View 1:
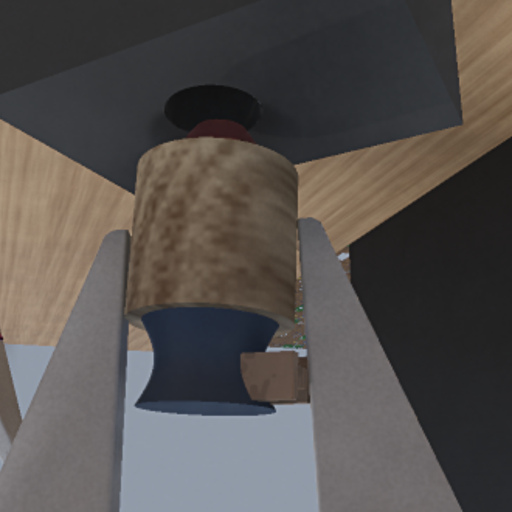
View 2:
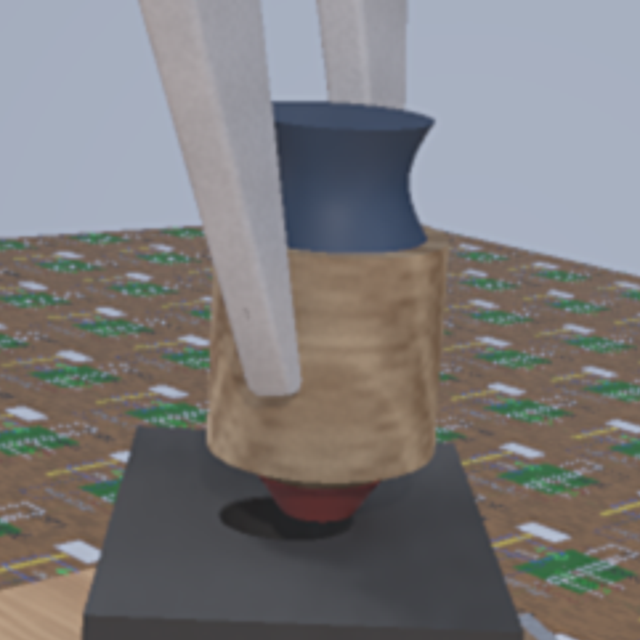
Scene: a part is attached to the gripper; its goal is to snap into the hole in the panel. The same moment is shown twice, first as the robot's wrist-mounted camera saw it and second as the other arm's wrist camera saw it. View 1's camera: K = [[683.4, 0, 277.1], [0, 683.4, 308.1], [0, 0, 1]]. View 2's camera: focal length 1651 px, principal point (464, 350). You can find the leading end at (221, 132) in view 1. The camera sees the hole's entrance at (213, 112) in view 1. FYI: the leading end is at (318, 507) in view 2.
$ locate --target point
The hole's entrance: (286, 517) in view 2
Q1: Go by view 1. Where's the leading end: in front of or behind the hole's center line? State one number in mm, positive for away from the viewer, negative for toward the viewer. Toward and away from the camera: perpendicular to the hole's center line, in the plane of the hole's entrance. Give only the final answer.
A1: 4.0
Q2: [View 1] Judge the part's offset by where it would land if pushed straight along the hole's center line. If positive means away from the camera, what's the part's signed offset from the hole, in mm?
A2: +4.0 mm
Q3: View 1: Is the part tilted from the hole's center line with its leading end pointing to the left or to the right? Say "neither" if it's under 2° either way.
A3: Right
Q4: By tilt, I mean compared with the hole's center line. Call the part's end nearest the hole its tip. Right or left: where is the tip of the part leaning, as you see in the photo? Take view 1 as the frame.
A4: right
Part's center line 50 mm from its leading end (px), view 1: (207, 387)
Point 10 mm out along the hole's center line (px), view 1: (213, 160)
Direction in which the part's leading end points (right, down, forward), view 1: [0.03, -0.97, 0.24]
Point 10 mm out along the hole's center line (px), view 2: (291, 447)
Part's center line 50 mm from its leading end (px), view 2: (337, 143)
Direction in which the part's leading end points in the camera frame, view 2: [-0.07, 0.96, 0.27]
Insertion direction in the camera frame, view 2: [-0.09, 0.97, 0.22]
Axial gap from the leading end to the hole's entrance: 2.0 mm
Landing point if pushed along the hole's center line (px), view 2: (317, 520)
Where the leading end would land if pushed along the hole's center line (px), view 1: (221, 123)
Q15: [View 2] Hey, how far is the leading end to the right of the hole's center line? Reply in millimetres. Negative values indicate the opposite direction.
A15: 4.2
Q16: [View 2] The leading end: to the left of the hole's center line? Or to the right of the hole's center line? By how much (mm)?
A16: Right, 4.2 mm
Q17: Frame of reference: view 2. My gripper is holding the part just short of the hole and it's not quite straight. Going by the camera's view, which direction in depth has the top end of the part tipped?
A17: Toward the camera
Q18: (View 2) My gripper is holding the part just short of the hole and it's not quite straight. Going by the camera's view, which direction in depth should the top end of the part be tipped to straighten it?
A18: Away from the camera
